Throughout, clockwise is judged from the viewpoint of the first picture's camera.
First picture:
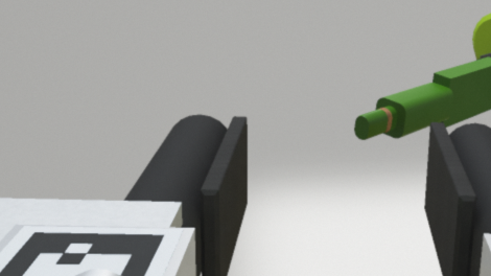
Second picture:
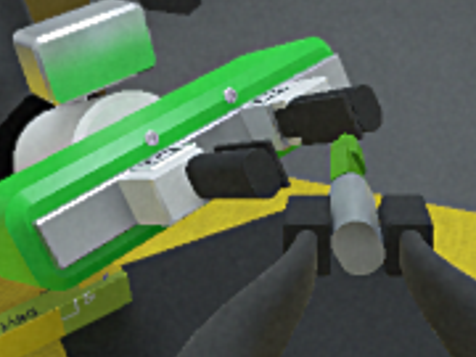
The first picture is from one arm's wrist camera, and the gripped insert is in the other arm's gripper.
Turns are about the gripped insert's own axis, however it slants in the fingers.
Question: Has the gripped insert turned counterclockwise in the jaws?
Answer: no
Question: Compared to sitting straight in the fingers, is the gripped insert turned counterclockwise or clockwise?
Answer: clockwise
